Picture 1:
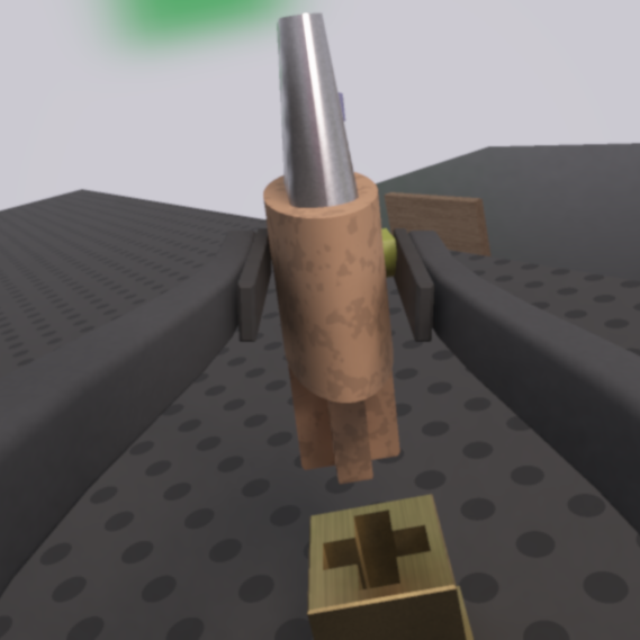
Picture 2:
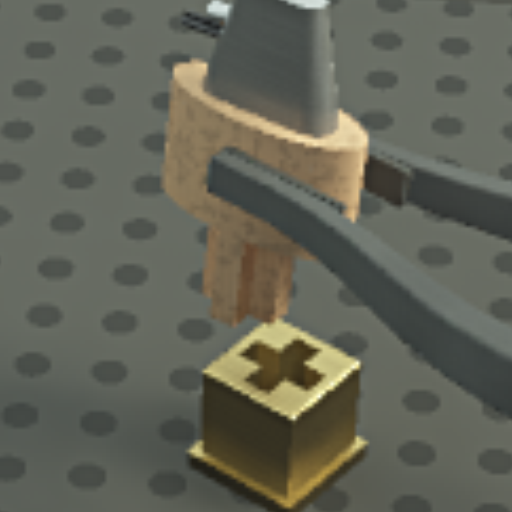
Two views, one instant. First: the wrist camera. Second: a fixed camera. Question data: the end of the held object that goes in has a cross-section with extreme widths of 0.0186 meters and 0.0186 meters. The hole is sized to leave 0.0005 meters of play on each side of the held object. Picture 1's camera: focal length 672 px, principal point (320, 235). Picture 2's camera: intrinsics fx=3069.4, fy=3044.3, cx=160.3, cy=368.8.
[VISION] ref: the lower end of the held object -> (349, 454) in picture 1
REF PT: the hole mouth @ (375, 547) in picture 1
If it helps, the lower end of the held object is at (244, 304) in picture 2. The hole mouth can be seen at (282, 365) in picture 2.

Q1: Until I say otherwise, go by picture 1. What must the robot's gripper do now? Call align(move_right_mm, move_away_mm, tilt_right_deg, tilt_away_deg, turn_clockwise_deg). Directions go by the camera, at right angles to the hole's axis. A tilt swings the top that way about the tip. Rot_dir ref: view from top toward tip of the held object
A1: align(0.9, -10.1, -5, 1, 5)
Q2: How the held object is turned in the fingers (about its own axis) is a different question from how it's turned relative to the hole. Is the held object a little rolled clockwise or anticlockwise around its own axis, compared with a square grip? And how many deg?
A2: anticlockwise, 5 deg
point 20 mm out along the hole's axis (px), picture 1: (354, 450)
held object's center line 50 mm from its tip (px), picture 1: (319, 200)
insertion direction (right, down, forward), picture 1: [0.20, 0.95, 0.23]
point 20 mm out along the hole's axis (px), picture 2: (286, 296)
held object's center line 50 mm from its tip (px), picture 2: (268, 113)
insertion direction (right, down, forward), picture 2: [-0.02, 0.76, 0.65]
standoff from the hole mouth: 13.3 mm
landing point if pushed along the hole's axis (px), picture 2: (242, 350)
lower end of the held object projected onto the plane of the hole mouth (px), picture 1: (362, 513)
